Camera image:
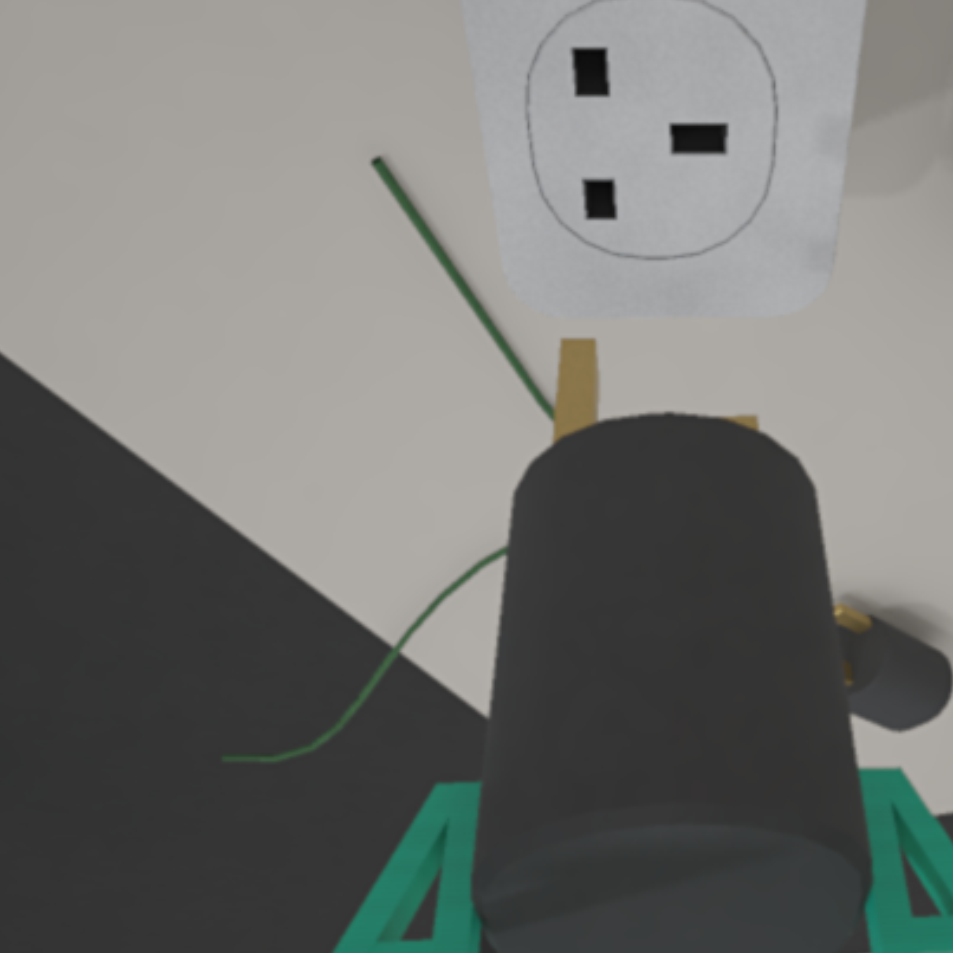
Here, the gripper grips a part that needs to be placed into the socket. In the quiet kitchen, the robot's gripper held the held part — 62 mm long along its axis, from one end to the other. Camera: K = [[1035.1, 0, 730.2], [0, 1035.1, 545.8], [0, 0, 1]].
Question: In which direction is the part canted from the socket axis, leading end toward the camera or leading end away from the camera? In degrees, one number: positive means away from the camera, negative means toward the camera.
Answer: -0.3
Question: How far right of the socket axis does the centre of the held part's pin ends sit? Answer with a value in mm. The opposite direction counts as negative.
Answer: +0.7
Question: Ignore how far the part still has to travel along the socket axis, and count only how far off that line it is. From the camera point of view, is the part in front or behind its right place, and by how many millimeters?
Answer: Behind, 2.0 mm
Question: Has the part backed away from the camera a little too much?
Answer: Yes
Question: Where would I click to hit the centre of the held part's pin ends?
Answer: x=664, y=425
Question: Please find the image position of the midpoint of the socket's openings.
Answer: x=653, y=139
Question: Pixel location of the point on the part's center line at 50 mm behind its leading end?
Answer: x=672, y=793
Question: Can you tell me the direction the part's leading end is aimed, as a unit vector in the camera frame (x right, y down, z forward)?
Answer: [-0.06, -0.76, 0.65]
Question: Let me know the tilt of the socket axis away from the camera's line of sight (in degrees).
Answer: 27.7 degrees
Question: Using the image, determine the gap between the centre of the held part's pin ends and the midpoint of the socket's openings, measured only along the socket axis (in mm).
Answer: 67.5 mm
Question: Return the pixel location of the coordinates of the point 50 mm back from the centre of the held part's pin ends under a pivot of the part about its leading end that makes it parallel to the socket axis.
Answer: x=673, y=791
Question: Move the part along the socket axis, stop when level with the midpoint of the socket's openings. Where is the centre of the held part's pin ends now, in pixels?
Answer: x=657, y=150
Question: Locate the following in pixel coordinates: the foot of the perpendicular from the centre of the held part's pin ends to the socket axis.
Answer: x=658, y=413
